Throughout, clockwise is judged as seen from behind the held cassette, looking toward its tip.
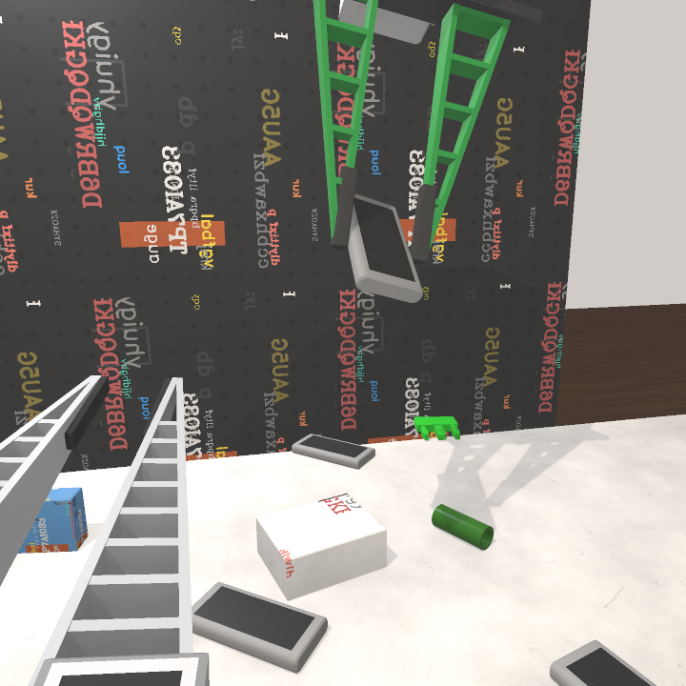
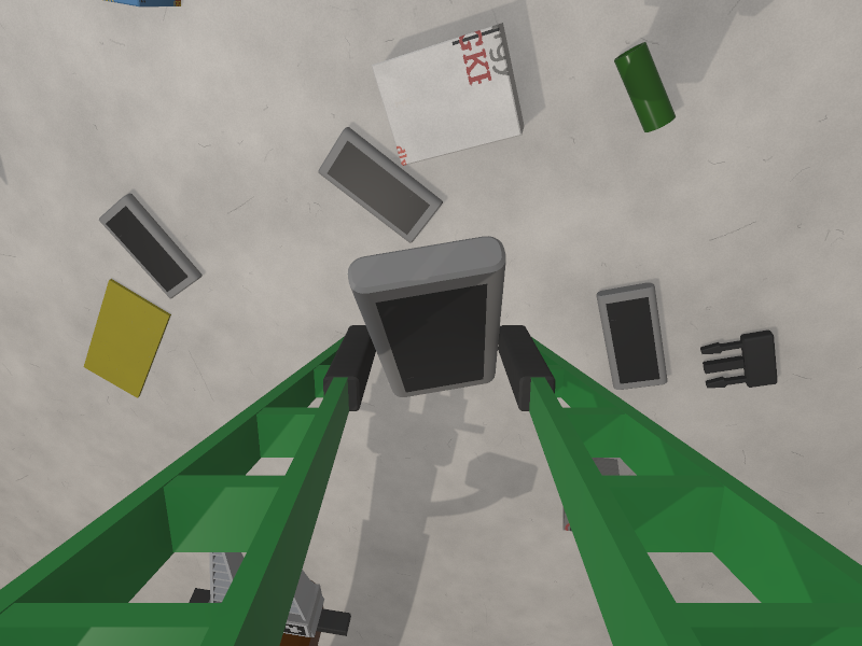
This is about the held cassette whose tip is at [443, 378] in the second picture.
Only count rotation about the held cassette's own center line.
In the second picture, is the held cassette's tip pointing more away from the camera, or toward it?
Away
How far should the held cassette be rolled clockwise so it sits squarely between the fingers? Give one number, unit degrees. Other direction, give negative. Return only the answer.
8.8
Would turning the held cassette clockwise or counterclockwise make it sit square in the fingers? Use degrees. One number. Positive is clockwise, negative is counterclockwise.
8.8
